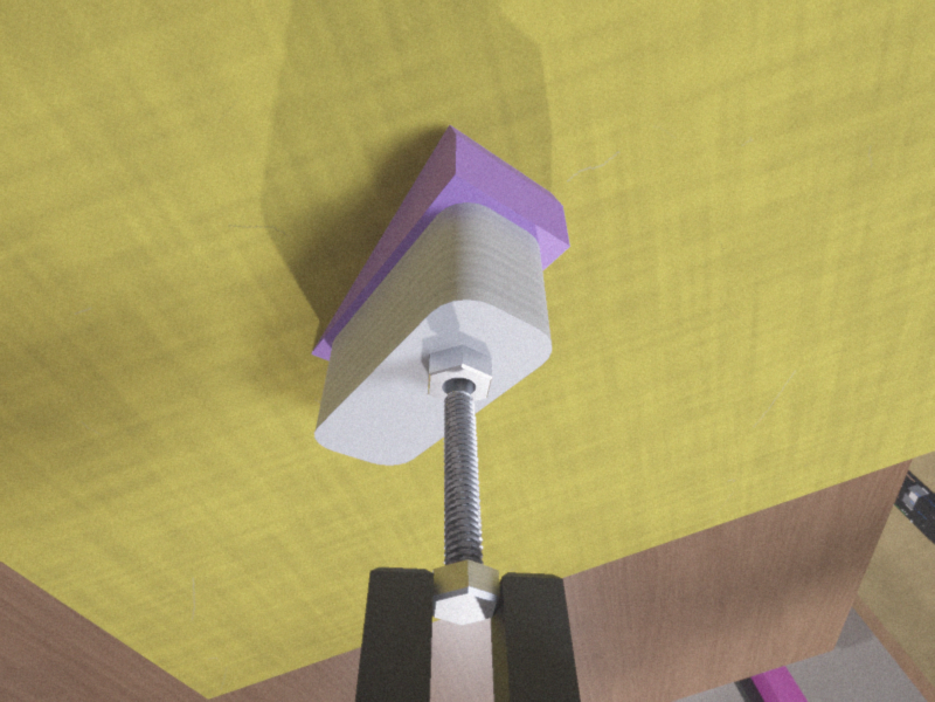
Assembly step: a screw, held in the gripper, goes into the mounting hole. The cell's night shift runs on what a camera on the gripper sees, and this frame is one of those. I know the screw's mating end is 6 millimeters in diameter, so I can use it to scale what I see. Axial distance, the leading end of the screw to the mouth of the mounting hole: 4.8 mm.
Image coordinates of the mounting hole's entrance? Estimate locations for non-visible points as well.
(459, 387)
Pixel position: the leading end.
(458, 400)
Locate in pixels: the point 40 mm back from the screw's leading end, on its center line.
(464, 606)
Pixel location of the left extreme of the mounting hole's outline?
(441, 387)
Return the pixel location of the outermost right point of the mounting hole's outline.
(476, 387)
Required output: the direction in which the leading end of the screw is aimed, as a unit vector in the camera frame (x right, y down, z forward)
[-0.03, -0.65, 0.76]
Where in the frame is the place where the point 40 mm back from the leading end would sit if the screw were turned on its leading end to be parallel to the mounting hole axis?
(455, 625)
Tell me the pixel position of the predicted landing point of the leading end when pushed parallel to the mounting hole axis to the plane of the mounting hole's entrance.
(459, 380)
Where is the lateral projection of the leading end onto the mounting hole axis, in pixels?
(458, 407)
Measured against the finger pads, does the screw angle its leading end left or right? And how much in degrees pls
Left, 1°
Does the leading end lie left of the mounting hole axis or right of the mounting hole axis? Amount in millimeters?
0.0 mm
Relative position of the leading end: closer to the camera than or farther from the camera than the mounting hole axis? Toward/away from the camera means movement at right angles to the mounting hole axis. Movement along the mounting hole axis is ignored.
Closer
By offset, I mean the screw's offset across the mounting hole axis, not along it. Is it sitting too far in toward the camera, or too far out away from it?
Too far in toward the camera
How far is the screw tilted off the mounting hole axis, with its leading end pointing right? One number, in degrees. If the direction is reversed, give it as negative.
-2
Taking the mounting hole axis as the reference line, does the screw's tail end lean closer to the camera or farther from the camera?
Closer
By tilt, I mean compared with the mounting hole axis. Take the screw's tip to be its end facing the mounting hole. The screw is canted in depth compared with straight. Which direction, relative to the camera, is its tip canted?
Away from the camera
